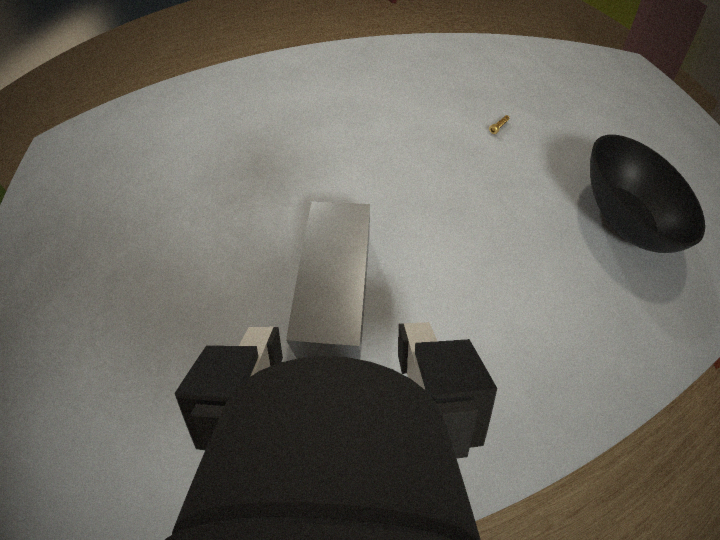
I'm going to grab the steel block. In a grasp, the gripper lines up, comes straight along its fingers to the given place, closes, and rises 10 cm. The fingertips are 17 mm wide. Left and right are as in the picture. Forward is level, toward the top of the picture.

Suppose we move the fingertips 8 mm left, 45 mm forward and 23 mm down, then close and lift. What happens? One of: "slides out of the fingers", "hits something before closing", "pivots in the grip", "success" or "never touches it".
success

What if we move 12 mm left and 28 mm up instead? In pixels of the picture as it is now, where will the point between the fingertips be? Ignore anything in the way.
[304, 317]

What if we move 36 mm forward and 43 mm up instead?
[335, 222]
